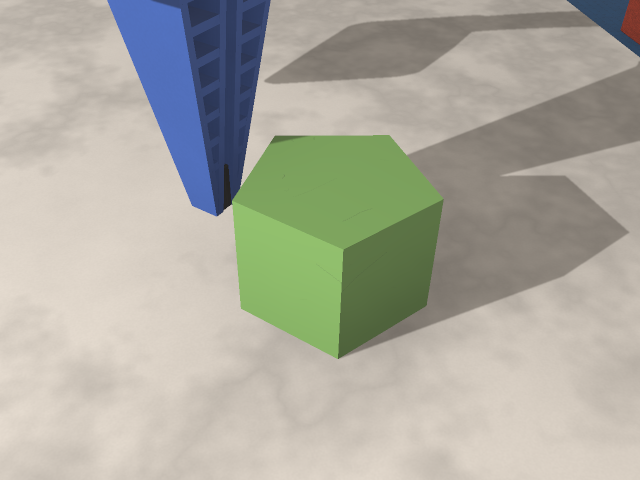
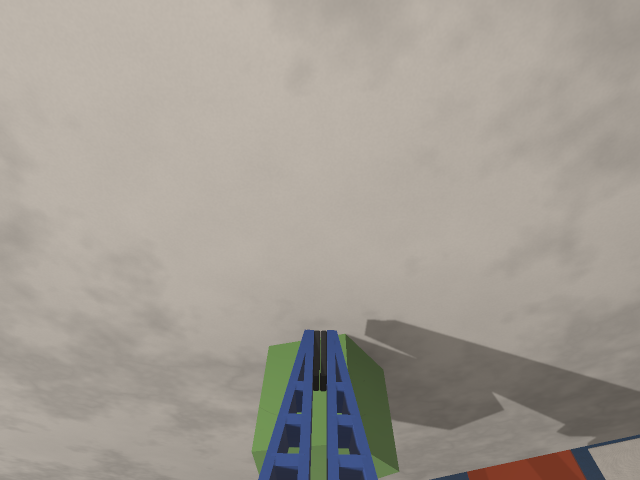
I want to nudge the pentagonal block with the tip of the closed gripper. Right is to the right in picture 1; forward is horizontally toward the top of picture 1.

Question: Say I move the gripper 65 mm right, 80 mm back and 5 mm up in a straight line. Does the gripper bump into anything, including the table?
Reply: Yes.
